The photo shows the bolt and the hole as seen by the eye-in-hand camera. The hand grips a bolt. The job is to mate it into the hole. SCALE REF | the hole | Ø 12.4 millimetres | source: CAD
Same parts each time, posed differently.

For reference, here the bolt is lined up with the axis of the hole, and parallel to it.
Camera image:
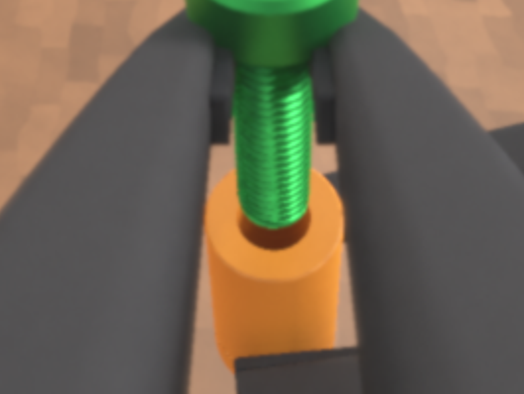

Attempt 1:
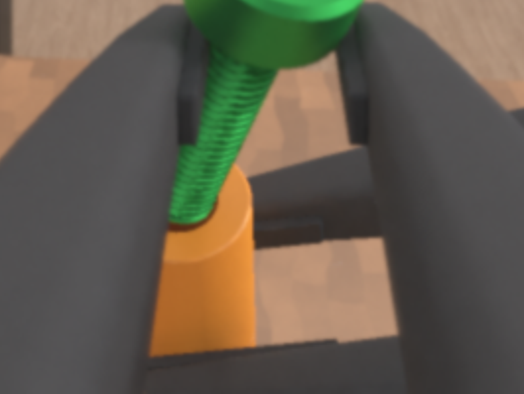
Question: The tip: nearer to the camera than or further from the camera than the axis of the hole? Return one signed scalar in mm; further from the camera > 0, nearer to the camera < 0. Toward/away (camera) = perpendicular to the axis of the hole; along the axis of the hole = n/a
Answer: 0.0
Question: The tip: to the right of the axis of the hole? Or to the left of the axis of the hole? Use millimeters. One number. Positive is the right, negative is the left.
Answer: 0.0
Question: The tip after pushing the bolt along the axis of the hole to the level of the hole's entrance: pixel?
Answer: (180, 200)

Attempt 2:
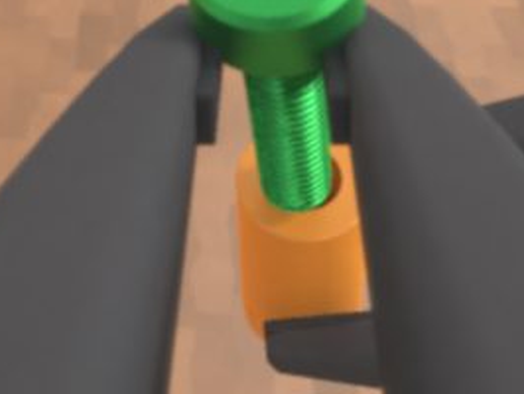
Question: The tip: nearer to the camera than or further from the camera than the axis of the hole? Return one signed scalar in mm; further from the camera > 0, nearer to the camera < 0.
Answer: -1.9
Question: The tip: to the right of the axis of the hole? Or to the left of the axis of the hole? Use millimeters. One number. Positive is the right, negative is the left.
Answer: -1.5
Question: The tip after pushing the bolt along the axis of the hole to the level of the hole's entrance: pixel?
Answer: (295, 187)

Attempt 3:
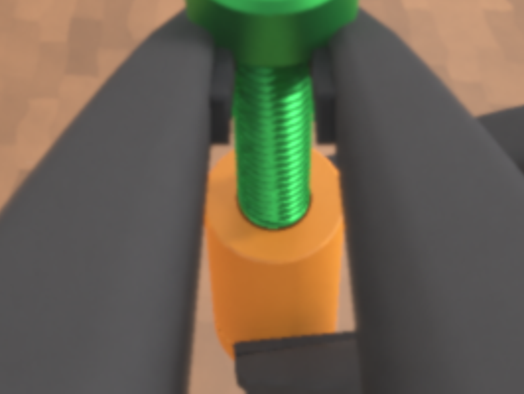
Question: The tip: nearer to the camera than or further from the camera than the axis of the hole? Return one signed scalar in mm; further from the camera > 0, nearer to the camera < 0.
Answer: -0.1
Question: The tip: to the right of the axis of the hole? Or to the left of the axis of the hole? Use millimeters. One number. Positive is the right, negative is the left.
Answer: -0.1
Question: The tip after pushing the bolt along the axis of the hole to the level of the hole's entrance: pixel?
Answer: (273, 197)
